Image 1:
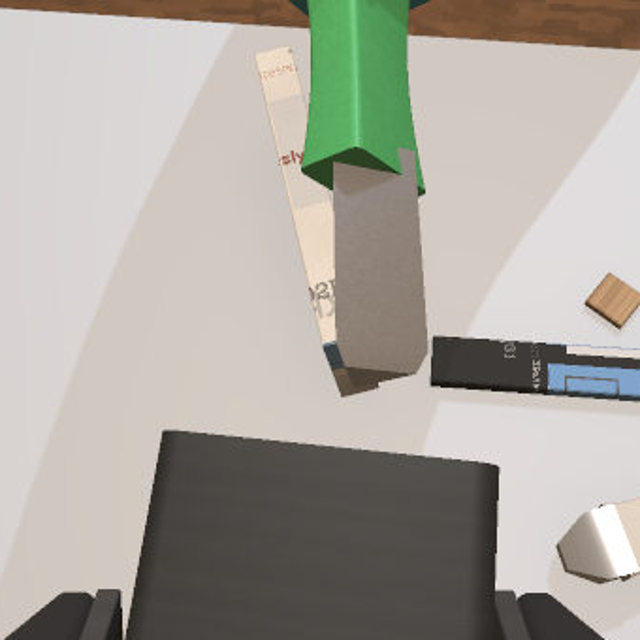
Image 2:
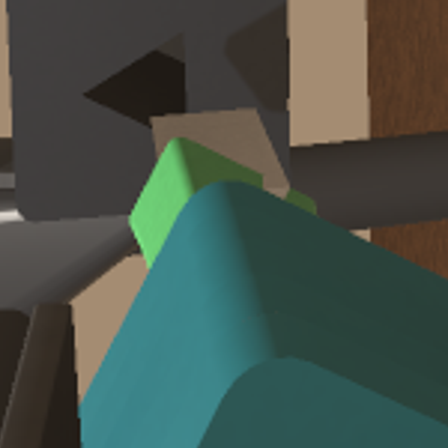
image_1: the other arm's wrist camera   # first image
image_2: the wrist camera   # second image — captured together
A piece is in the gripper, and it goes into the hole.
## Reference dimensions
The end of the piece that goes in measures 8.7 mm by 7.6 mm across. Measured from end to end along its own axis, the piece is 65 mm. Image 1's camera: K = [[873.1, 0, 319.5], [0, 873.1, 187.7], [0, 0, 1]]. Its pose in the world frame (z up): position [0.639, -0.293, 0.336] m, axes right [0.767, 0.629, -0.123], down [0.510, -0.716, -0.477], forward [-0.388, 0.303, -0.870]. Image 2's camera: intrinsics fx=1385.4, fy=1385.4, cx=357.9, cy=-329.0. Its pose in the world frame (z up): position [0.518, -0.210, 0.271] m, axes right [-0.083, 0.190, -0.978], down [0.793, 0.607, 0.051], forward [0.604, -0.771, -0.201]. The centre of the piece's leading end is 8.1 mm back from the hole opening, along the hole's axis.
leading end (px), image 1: (371, 376)
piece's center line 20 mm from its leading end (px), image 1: (364, 175)
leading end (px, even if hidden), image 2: (202, 136)
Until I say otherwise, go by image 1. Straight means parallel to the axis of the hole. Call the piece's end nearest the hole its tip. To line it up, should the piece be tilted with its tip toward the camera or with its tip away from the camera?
Tilt it 5° with its tip away from the camera.
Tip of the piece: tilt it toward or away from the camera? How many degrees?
Away, 5°
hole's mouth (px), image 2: (151, 90)
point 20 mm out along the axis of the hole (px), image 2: (143, 195)
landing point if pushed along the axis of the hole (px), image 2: (201, 97)
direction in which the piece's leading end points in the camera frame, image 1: [0.01, 0.88, -0.48]
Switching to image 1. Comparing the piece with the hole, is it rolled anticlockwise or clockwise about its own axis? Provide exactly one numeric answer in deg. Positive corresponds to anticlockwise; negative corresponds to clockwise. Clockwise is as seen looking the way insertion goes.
-31
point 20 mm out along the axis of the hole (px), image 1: (368, 229)
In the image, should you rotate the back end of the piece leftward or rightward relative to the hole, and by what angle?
Rightward, 7°
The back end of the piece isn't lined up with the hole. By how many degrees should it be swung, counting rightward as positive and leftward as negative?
+7°
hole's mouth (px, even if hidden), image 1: (344, 466)
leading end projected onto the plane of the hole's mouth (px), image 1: (362, 473)
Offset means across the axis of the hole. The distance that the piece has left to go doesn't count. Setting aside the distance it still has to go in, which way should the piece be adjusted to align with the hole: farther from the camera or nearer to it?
Nearer
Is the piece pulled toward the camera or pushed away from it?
pushed
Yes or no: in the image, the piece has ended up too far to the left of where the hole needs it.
No
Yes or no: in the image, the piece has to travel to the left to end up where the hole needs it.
Yes
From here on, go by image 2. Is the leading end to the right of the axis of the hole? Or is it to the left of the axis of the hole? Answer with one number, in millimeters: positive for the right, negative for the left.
4.5
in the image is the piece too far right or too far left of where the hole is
too far right
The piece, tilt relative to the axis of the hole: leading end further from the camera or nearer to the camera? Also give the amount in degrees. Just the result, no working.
further, 8°
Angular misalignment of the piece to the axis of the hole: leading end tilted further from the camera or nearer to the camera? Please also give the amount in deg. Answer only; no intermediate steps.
further, 8°
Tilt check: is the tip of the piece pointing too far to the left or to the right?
left
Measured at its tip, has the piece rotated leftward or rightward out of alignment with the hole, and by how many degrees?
Leftward, 4°
